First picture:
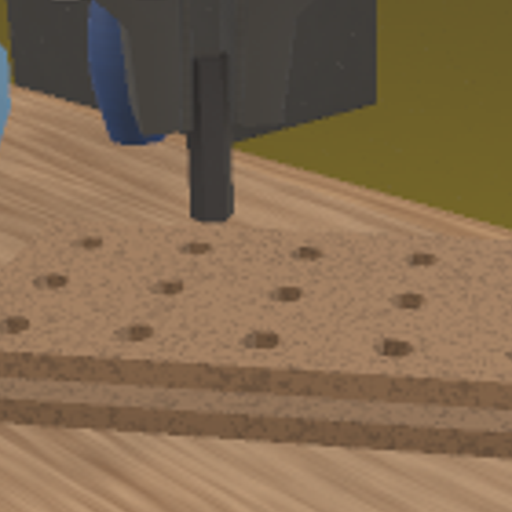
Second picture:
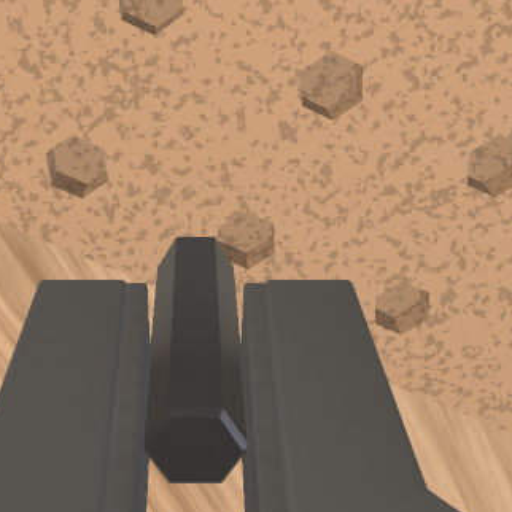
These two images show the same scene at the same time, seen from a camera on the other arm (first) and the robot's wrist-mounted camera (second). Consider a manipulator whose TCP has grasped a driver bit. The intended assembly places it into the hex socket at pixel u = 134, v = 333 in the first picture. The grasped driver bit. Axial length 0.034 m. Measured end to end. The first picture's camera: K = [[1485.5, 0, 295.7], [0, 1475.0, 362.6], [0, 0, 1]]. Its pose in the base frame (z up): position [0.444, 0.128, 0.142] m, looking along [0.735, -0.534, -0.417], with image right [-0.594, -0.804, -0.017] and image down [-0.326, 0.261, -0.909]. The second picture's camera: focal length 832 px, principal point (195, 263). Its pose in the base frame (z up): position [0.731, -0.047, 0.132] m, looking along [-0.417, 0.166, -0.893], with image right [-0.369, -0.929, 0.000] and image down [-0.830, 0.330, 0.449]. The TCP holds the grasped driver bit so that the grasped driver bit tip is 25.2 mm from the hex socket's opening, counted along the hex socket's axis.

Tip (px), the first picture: (212, 218)
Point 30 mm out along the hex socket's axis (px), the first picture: (125, 199)
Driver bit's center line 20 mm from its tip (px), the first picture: (208, 123)
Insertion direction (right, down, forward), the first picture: [0.02, 0.91, 0.42]
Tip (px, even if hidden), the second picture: (195, 265)
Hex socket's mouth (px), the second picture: (77, 167)
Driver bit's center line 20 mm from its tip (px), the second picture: (195, 356)
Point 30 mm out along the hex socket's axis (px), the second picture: (43, 258)
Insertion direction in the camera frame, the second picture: [0.00, -0.45, 0.89]
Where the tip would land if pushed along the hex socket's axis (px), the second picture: (195, 188)
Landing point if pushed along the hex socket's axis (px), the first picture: (217, 329)
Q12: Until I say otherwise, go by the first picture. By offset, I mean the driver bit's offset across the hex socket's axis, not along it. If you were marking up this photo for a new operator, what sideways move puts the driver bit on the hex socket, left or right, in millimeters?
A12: Left, 17.5 mm
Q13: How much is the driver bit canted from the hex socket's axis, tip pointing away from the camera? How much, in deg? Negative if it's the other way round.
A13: 0
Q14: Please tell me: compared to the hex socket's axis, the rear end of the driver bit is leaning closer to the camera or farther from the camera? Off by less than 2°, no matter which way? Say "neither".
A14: neither
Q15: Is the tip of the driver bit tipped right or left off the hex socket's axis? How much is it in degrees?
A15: 0°
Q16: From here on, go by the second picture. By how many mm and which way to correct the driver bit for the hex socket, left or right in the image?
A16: 17.5 mm left
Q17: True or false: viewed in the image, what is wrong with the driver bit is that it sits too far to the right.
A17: True
